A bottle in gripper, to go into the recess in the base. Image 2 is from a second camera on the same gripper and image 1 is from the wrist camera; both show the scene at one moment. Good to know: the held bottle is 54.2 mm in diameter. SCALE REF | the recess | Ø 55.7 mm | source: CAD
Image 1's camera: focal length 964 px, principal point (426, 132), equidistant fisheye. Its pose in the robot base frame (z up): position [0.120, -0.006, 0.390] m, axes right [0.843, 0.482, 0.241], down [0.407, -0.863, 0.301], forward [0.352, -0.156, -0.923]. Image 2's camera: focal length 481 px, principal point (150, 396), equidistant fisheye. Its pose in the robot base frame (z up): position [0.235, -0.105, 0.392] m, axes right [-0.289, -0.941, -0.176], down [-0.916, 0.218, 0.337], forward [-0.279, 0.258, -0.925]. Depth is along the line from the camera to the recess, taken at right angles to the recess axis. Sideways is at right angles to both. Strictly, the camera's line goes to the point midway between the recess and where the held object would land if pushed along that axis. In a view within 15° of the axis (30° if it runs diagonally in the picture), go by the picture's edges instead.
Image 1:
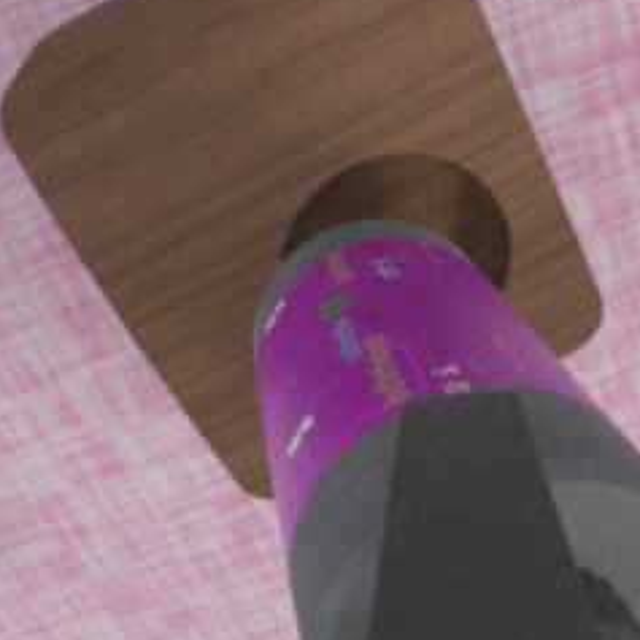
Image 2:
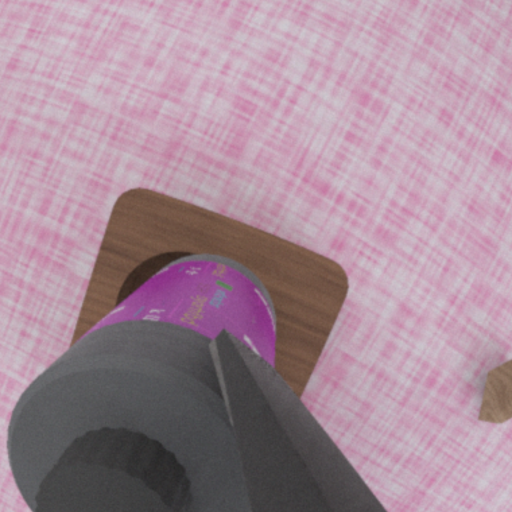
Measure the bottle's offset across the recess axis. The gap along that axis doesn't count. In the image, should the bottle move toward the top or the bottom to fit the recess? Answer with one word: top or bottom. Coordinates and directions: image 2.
bottom

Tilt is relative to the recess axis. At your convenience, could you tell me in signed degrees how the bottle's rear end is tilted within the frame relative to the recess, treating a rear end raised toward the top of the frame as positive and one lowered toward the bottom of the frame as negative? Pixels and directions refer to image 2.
-6.4°

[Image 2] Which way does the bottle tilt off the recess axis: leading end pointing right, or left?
right

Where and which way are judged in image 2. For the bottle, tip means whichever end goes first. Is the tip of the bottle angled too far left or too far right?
Too far right

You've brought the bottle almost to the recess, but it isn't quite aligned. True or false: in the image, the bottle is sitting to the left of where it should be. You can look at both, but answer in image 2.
False

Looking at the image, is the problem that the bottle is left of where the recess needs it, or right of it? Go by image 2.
It's right of it.

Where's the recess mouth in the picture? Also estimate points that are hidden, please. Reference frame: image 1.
(398, 266)

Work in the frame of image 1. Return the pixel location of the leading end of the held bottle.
(373, 333)

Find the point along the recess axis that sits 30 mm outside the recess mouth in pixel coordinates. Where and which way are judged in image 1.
(429, 327)

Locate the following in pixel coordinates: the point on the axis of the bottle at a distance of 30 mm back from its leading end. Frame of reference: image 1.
(399, 389)

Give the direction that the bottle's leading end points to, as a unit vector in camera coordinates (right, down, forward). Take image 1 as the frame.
[-0.22, -0.17, 0.96]

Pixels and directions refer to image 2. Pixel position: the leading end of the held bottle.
(207, 320)

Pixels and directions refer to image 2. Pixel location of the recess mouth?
(178, 316)

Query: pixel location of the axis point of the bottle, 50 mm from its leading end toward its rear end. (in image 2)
(183, 368)

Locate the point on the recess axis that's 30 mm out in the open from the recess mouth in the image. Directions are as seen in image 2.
(168, 331)

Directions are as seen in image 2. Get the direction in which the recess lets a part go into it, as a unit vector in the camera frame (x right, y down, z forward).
[0.18, -0.34, 0.92]

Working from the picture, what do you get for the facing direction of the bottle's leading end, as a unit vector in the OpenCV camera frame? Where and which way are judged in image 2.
[0.25, -0.43, 0.87]

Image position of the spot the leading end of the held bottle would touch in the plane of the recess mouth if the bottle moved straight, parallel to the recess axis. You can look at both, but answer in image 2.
(209, 314)

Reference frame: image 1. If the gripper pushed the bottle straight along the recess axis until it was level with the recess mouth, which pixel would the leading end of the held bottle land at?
(362, 307)
